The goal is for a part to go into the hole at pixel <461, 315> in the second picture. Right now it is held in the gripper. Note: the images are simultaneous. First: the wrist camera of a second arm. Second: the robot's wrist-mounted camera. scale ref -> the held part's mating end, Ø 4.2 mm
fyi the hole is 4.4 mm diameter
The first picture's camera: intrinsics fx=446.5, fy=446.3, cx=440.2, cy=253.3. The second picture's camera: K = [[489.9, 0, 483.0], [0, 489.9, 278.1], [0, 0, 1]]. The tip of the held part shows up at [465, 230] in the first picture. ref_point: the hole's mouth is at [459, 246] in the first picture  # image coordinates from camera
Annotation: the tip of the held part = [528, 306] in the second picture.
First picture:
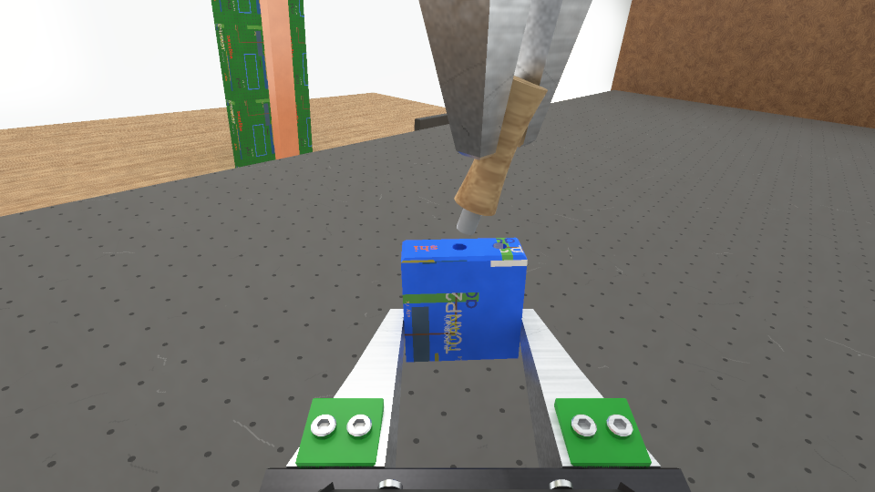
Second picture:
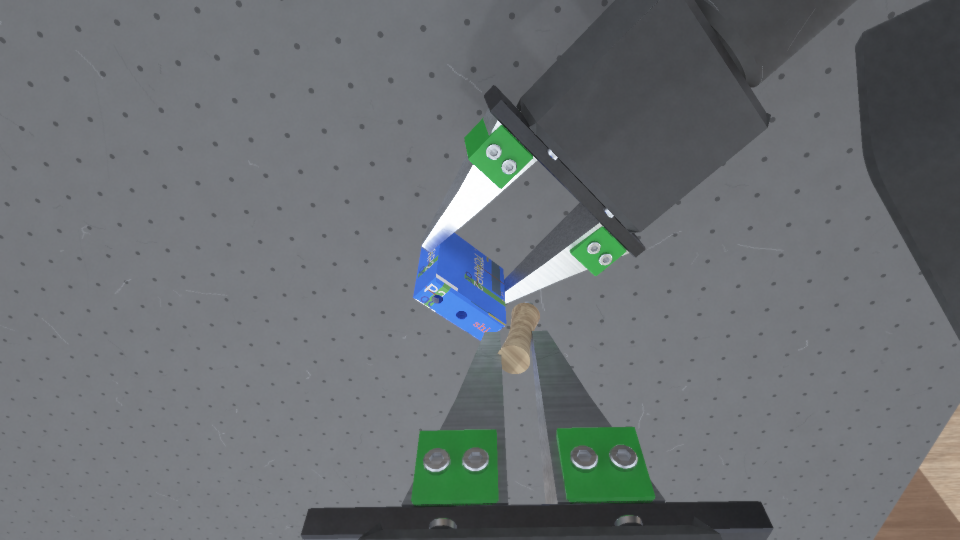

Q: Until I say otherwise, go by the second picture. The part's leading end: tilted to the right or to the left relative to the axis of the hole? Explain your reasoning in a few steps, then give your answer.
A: Leading end at [528, 306]
30 mm back along its center line: [514, 355]
If it were straight, that would be at [535, 376]
The difference has a component of 21.3 px to the left
At about 3.5 px/mm, that's 21.3 / 3.5 = 6.1 mm
Its back end leans asin(6.1 / 30) = 12° that way, so its leading end points to the right
Final answer: right

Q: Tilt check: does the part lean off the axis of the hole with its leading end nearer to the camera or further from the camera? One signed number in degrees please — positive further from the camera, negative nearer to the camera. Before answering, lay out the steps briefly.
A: If it were straight, the part would be seen about 43° from end-on
It's seen about 28° from end-on
Its back end leans 43 - 28 = 15° nearer to the camera, so its leading end points further from the camera
Final answer: +15

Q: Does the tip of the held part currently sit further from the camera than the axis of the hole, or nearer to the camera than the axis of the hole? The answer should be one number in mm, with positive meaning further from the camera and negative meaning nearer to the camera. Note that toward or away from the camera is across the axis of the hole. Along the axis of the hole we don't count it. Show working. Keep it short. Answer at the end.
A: The second picture: leading end at [528, 306], hole at [461, 315]
The first picture: leading end at [465, 230], hole at [459, 246]
Let g be the gap along the axis, d the offset away from the second picture's camera, and s the offset to the right in the second picture
s ≈ 24.4 mm
In the second picture it looks -3.8 mm out along the axis: 0.69 g + 0.72 d - 0.07 s = -3.8
In the first picture it looks 1.2 mm across the axis (right is positive): -0.76 d - 0.65 s = 1.2
Solving: g = 20.4 mm, d = -22.4 mm
Final answer: -22.4

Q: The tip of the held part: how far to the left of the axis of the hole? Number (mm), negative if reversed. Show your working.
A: Leading end at [528, 306], hole at [461, 315]
Gap along the axis ≈ 20.6 mm
Pushed straight in, it lands at [524, 269]
Its miss has a component of 63.4 px to the right
Scale that way ≈ 2.6 px/mm
Offset = 63.4 / 2.6 = 24.4 mm
Final answer: -24.4
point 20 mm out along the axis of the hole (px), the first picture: [460, 184]
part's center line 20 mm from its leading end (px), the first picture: [499, 144]
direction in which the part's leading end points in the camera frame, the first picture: [-0.32, 0.83, 0.46]
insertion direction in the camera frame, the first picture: [0.01, 0.89, 0.46]
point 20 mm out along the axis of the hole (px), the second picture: [459, 352]
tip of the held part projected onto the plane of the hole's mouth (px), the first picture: [463, 308]
